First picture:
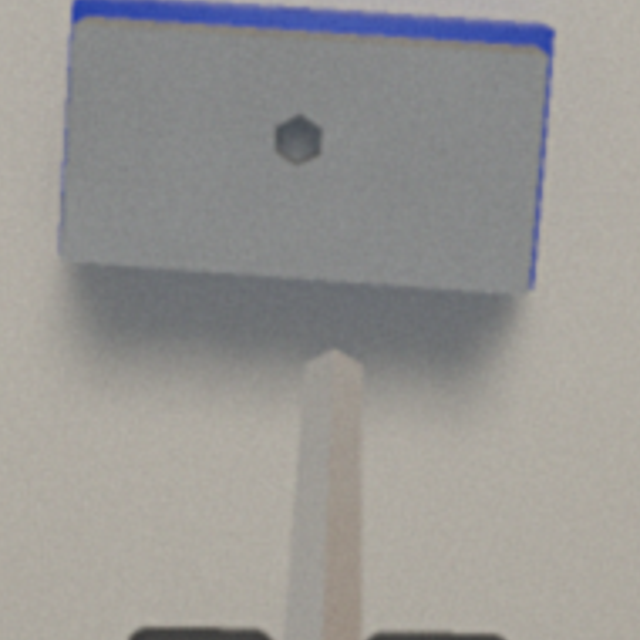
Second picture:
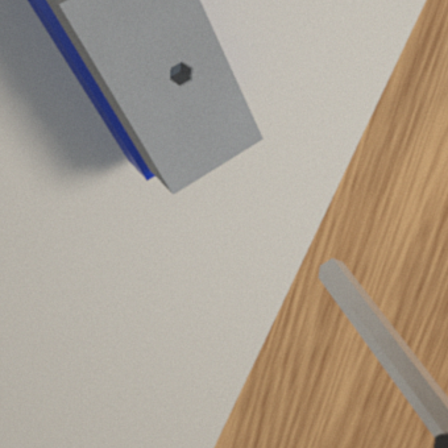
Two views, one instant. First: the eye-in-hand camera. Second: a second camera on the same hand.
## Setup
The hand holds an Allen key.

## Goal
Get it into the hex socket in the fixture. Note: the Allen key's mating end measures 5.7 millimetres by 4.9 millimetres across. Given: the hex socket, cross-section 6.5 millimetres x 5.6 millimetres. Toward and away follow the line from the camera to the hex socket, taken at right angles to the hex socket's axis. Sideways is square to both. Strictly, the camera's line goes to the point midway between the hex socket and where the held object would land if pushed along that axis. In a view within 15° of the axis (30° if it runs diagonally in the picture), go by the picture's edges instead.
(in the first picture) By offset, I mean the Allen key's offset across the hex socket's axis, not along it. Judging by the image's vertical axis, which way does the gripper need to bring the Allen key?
Up
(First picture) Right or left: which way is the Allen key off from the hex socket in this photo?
It's off to the right.
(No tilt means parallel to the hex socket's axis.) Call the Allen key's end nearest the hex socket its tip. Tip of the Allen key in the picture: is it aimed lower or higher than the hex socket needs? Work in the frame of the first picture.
higher
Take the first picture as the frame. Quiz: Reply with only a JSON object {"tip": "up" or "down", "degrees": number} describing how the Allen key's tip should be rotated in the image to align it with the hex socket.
{"tip": "down", "degrees": 8}
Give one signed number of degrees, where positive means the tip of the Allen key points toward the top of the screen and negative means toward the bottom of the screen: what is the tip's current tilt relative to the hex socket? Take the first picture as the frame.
8
